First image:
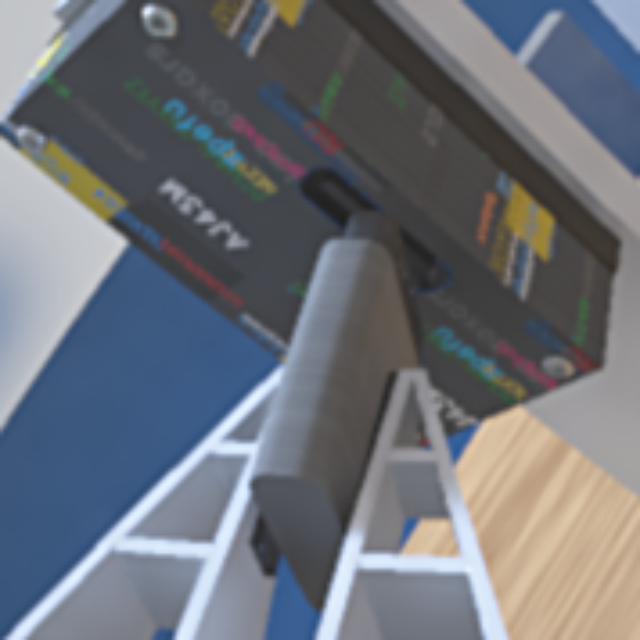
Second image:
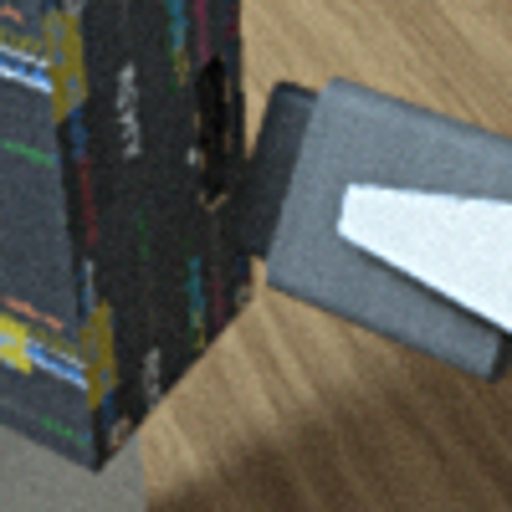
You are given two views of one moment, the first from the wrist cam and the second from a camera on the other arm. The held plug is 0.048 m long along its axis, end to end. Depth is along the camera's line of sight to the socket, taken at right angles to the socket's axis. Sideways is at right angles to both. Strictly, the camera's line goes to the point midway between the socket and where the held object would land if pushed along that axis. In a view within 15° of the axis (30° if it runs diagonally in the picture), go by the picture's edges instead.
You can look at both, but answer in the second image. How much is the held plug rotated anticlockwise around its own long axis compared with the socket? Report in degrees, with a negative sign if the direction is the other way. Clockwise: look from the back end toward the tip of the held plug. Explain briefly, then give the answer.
Across its tip, its midline runs from (232, 247) to (283, 79)
Matched to the socket, that would run from (260, 229) to (254, 93)
So it's rolled about 36° clockwise
Answer: -36

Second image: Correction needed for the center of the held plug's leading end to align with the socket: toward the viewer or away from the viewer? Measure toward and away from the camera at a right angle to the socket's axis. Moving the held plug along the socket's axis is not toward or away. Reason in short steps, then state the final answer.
The second image: tip at (257, 163), socket at (213, 132)
The first image: tip at (388, 280), socket at (376, 232)
Let g be the gap along the axis, d the offset away from the second image's camera, and s the offset downward in the second image
s ≈ 2.0 mm
In the second image it looks 8.4 mm out along the axis: 0.89 g + 0.45 d = 8.4
In the first image it looks 3.9 mm across the axis (right is positive): 0.97 d + 0.23 s = 3.9
Solving: g = 7.6 mm, d = 3.5 mm
Answer: Toward

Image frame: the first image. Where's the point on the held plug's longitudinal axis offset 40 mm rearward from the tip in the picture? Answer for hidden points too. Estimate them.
(329, 502)

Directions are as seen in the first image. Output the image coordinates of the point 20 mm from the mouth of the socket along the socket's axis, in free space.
(346, 329)

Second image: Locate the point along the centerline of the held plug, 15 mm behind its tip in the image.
(338, 195)

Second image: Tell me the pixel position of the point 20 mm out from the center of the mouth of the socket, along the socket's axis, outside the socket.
(320, 174)

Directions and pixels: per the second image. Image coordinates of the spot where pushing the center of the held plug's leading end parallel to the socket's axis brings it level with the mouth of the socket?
(218, 148)

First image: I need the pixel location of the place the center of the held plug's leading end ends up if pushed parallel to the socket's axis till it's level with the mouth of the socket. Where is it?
(398, 244)

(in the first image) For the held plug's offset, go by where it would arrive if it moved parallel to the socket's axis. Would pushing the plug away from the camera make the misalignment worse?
Yes

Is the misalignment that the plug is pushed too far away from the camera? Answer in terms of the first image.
Yes
